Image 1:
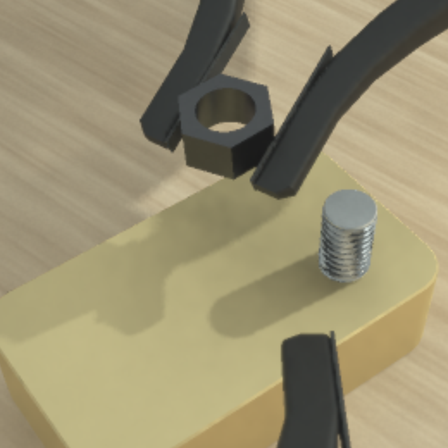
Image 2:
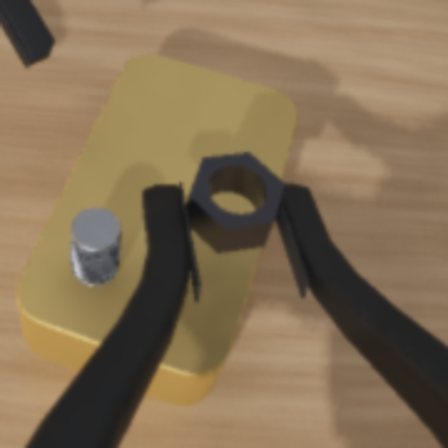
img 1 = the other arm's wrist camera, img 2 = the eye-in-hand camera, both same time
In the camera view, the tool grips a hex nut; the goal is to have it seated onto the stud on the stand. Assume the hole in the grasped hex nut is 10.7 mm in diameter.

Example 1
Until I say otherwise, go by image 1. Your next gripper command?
Tilt the hex nut's top 3 degrees right and 2 degrees away from the camera, pivoting on its lower end. Move the hex nut 22.3 mm right and 11.5 mm towards the camera. Then guide it straight on.
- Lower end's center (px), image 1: (228, 143)
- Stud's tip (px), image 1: (350, 207)
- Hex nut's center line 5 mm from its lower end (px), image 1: (226, 123)
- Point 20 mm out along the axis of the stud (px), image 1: (360, 124)
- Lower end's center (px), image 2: (229, 215)
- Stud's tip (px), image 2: (96, 228)
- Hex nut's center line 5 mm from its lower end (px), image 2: (234, 200)
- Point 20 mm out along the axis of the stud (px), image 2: (97, 168)
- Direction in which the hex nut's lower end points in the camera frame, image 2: [-0.02, 0.64, 0.77]
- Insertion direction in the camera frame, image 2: [0.00, 0.60, 0.80]
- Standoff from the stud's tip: 3.3 mm
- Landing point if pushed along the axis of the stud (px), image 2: (226, 224)
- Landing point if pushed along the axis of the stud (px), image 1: (228, 156)

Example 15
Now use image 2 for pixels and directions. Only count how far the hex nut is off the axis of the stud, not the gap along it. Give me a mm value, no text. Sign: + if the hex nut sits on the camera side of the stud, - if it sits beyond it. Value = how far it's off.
-5.6

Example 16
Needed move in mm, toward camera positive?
5.6 mm

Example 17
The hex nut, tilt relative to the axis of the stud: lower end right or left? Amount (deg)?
Left, 1 degree
